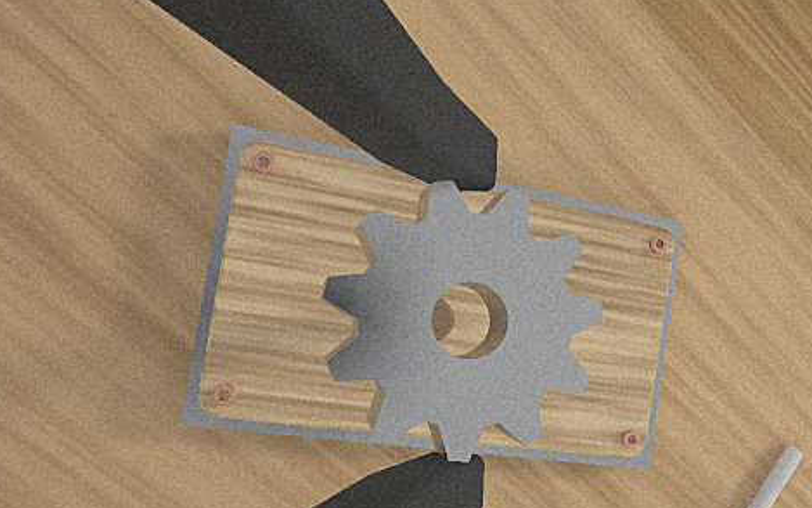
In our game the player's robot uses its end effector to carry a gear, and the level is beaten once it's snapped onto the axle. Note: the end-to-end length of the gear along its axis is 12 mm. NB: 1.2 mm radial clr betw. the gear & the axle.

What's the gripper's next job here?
It's lined up and straight, so slide it straight on.
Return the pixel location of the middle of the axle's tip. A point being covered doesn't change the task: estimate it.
(431, 319)
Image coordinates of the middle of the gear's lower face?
(454, 320)
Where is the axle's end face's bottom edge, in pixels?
(431, 339)
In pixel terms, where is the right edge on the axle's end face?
(451, 319)
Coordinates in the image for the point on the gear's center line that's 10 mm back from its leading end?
(467, 320)
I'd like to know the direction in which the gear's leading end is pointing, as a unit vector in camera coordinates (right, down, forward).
[-0.37, 0.00, 0.93]
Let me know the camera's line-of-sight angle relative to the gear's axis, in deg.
10°
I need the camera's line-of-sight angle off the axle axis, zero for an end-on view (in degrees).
9°
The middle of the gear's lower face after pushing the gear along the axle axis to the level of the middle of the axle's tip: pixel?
(429, 319)
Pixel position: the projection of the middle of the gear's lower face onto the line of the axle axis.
(457, 320)
